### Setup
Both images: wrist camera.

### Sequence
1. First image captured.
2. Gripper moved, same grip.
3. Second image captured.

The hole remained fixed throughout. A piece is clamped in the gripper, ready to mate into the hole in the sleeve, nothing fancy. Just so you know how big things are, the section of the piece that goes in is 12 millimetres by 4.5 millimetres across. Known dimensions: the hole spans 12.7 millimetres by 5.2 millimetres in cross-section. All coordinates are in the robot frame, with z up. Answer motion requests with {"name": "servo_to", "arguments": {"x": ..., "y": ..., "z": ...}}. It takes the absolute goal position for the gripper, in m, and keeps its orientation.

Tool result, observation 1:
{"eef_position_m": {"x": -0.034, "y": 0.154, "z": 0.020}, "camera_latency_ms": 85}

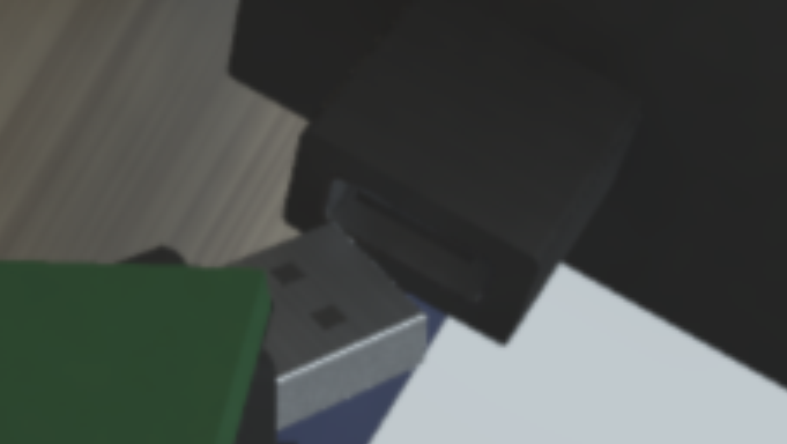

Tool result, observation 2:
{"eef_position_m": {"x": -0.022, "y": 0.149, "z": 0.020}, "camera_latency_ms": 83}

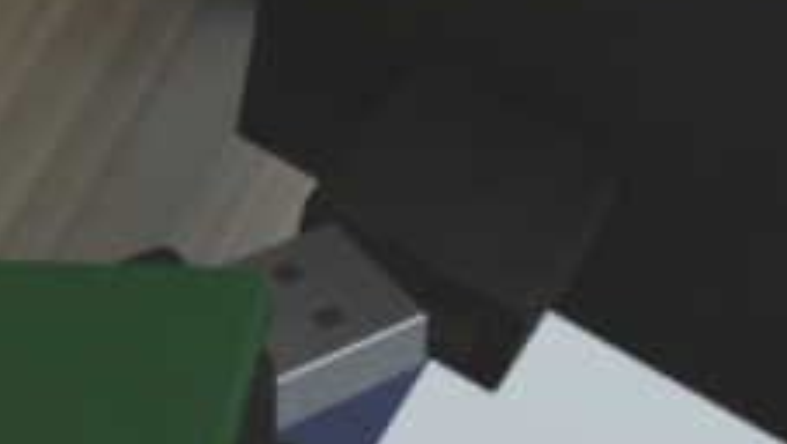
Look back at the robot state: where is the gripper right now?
{"x": -0.022, "y": 0.149, "z": 0.020}

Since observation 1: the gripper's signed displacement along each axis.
{"x": 0.012, "y": -0.005, "z": 0.000}

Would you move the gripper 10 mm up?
{"name": "servo_to", "arguments": {"x": -0.022, "y": 0.149, "z": 0.030}}
